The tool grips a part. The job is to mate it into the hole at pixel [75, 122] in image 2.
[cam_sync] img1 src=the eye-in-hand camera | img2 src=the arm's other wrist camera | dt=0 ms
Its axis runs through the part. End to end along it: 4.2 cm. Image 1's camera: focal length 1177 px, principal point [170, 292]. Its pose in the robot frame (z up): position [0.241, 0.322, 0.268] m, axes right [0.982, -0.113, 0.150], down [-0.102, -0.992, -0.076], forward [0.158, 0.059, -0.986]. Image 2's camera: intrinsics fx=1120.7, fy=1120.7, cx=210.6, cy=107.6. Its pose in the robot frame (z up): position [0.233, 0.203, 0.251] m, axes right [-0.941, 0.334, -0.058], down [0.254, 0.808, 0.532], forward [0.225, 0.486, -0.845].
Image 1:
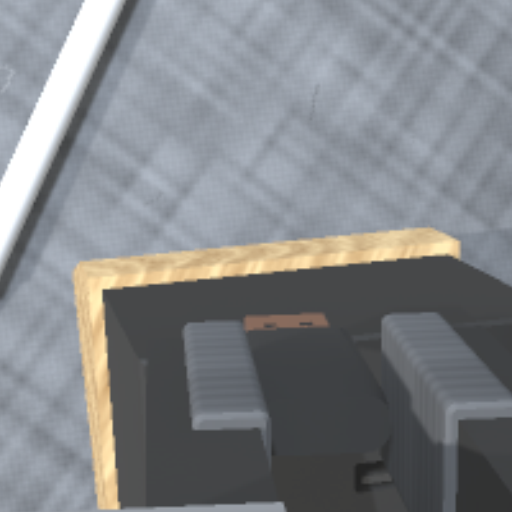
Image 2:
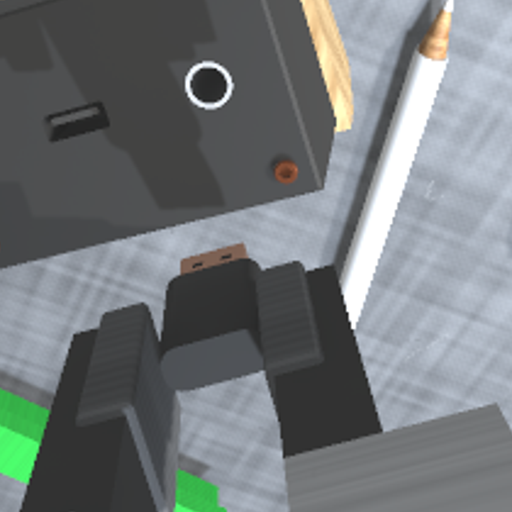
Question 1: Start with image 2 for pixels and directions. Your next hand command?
Swing the part's rear end 8.9° left and 2.6° toward the bottom of the picture, pivoting on its leading end. Move the part 28.2 mm left and 22.8 mm toward the top of the picture. Then guide it straight in.
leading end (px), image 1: [284, 328]
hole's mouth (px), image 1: [391, 474]
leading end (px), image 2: [215, 261]
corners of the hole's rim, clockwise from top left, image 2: [40, 117], [102, 100], [111, 126], [49, 143]
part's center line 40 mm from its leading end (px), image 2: [215, 355]
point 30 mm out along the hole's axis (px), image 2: [24, 170]
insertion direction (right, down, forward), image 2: [0.16, -0.25, 0.95]
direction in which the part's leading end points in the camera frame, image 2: [0.00, -0.21, 0.98]
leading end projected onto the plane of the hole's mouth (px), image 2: [222, 243]
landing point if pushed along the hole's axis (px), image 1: [269, 314]

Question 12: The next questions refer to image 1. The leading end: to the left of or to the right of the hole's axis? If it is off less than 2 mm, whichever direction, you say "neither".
left
